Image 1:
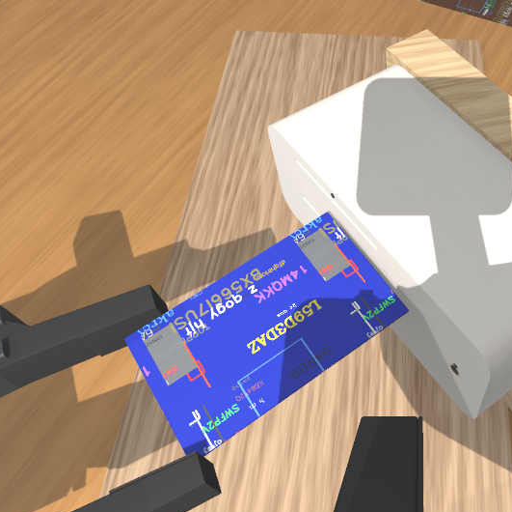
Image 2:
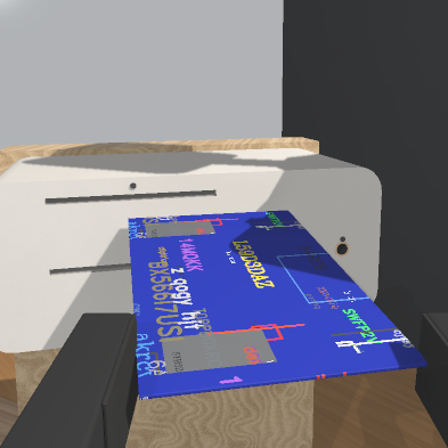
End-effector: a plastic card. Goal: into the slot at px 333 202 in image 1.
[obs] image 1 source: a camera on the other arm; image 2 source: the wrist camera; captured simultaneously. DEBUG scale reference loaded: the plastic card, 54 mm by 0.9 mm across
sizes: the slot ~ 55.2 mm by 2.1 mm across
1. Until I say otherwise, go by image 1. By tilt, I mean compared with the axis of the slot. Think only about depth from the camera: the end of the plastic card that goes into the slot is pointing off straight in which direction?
Toward the camera
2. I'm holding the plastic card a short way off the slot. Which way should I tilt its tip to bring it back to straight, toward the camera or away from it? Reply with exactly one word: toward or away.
away
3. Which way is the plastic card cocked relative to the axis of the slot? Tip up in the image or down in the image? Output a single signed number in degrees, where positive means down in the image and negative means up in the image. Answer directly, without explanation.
-2.1
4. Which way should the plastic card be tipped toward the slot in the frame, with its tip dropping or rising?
dropping
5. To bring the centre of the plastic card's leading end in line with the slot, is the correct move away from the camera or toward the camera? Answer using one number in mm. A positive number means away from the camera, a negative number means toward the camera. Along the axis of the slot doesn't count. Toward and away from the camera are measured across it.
8
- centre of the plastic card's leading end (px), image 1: [366, 258]
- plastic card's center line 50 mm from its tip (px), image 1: [249, 336]
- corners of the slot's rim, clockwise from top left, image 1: [295, 157], [376, 247], [376, 250], [295, 161]
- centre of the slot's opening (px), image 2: [133, 197]
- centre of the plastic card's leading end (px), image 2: [210, 215]
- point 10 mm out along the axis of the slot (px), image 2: [135, 203]
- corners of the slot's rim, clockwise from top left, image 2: [45, 198], [215, 189], [215, 196], [46, 205]
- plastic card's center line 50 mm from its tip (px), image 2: [245, 285]
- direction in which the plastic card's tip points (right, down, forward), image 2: [-0.19, -0.27, 0.94]
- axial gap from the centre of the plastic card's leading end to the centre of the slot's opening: 3 mm
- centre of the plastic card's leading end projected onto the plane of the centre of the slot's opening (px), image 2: [208, 213]
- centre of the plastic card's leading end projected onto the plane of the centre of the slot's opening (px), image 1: [372, 254]
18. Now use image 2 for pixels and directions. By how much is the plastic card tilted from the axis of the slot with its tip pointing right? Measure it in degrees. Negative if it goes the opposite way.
1.7
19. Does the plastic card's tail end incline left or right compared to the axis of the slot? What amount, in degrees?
left, 1.7 degrees
